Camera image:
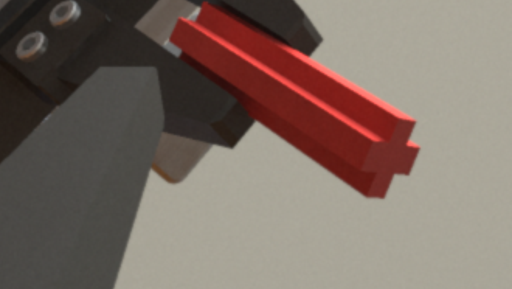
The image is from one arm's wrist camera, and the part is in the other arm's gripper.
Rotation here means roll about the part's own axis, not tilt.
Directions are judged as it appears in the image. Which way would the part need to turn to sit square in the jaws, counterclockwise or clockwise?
Clockwise
